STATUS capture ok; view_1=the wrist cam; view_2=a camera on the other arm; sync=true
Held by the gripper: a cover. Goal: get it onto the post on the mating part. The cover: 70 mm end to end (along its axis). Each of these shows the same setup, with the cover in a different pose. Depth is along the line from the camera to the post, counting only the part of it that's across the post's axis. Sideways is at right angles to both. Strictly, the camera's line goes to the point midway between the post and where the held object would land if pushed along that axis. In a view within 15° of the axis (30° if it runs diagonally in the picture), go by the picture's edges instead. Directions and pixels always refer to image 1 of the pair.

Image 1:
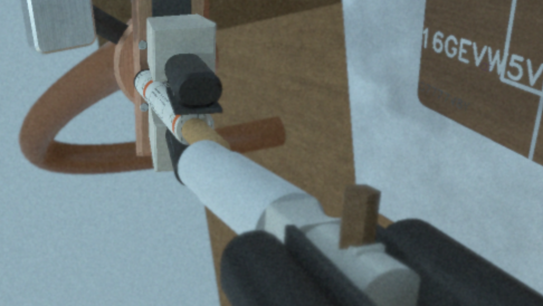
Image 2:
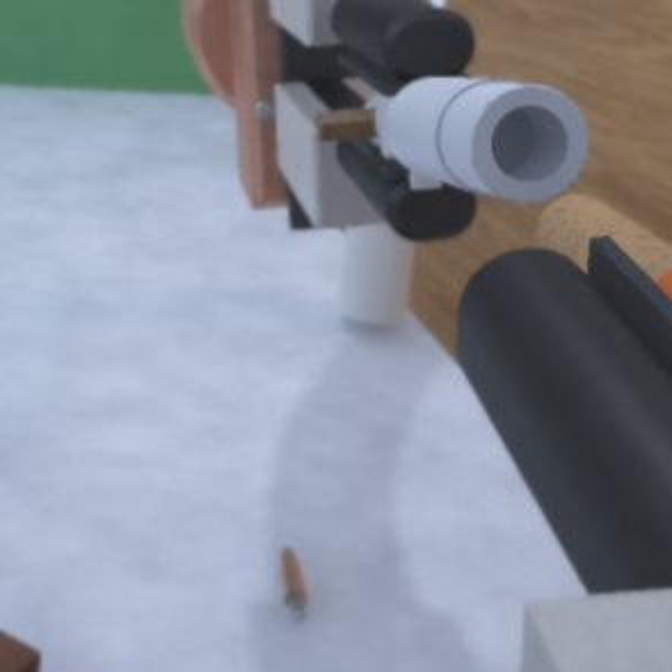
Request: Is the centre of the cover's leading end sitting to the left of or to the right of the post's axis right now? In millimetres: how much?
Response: Left, 7.6 mm

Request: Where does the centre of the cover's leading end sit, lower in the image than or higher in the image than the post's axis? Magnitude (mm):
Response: Higher, 0.1 mm

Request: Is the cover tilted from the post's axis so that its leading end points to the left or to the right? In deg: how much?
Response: Left, 9°

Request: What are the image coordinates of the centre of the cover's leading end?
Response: [202, 164]

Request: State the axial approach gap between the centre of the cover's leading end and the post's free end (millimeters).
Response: 9.9 mm

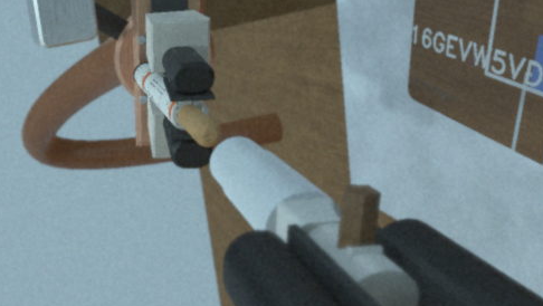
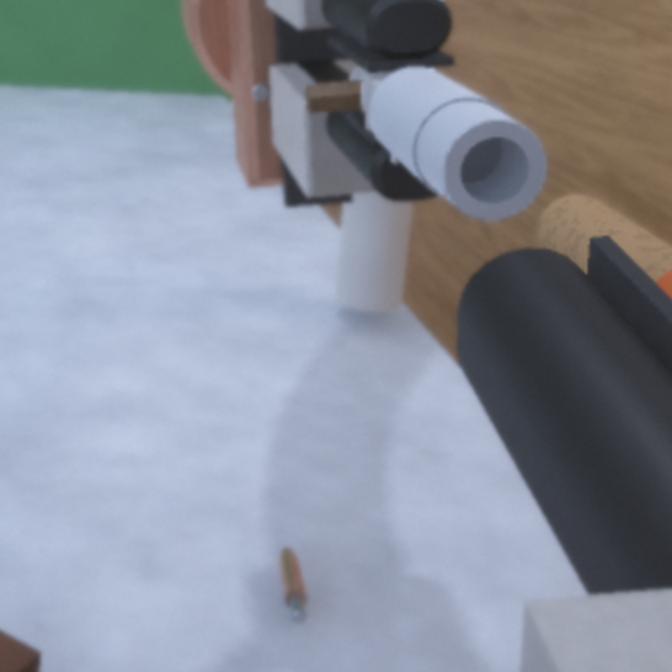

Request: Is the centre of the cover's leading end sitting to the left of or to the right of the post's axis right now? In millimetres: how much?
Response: Left, 0.2 mm

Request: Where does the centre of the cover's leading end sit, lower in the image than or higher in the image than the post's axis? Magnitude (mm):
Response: Lower, 0.2 mm

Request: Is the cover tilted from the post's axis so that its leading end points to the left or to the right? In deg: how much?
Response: 0°

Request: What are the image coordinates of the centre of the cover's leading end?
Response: [235, 161]

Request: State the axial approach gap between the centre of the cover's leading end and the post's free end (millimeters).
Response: 25.4 mm

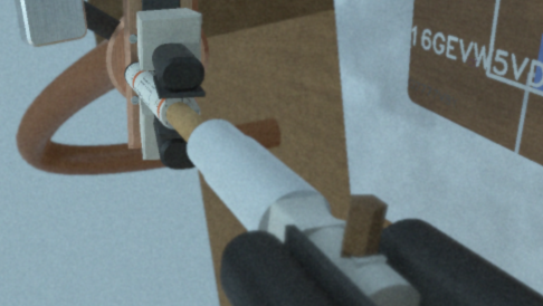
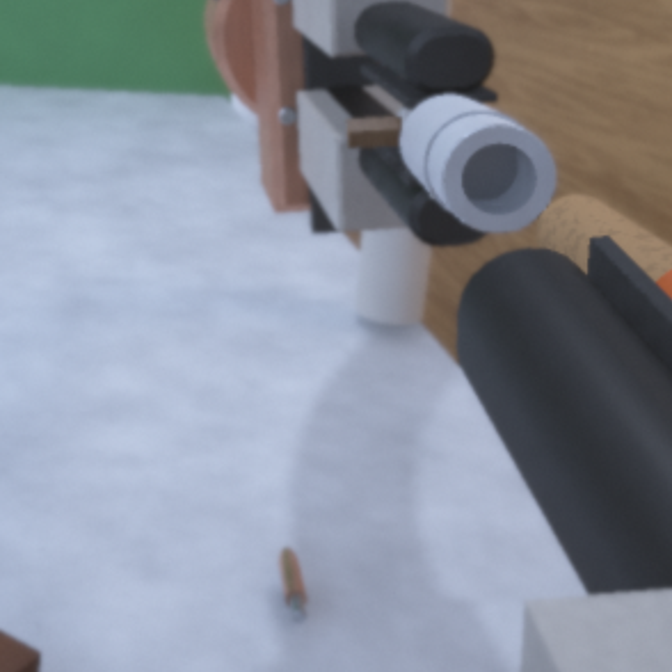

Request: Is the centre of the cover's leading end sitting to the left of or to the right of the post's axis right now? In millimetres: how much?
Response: Left, 1.3 mm

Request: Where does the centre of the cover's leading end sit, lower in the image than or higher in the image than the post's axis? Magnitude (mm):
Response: Higher, 1.8 mm

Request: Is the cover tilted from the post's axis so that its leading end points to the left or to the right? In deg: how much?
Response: Left, 7°

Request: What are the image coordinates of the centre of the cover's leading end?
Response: [212, 143]

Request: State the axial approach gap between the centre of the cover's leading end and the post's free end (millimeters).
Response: 17.6 mm

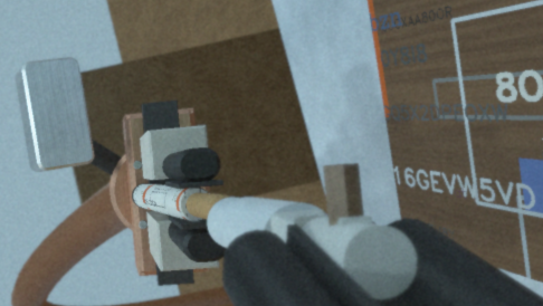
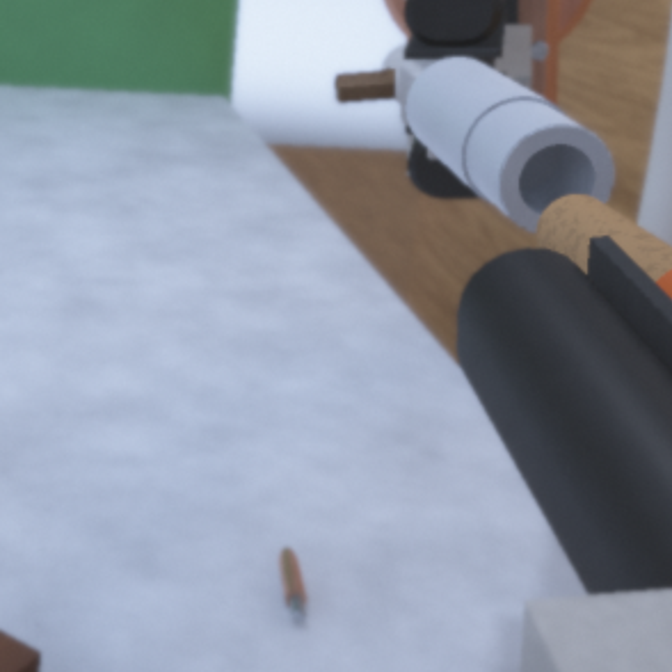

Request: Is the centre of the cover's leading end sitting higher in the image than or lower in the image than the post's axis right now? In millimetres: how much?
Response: Lower, 3.5 mm

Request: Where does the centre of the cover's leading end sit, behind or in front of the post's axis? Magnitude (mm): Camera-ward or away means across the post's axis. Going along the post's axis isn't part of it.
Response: In front, 1.4 mm

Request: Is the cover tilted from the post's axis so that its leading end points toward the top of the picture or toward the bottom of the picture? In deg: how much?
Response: Up, 1°

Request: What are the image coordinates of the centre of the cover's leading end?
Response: [232, 222]

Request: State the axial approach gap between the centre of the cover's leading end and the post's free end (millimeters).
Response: 10.7 mm

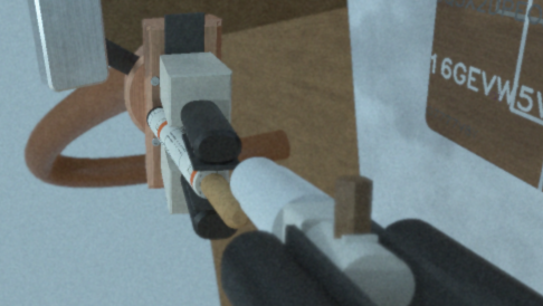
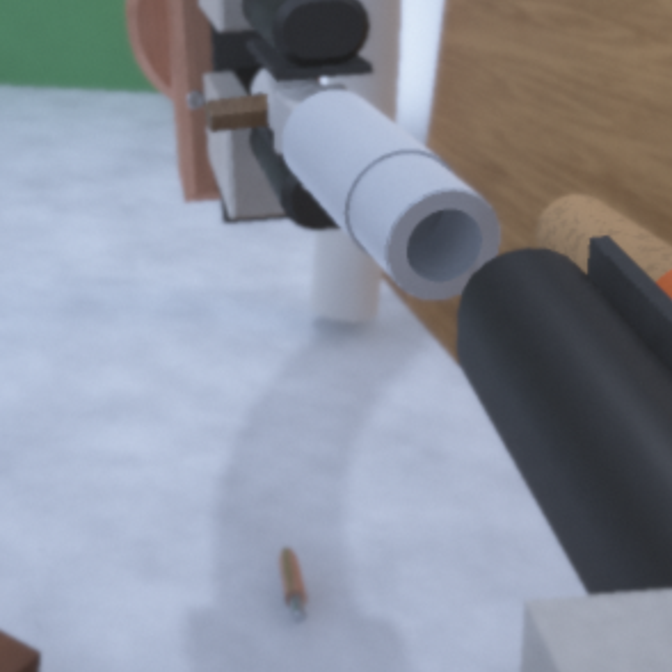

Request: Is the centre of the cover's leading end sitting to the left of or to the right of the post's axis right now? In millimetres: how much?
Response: Right, 10.4 mm

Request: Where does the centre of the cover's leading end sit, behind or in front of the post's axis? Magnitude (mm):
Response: In front, 8.3 mm

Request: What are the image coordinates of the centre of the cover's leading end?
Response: [256, 182]

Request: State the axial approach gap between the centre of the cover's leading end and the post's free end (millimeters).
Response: 4.2 mm
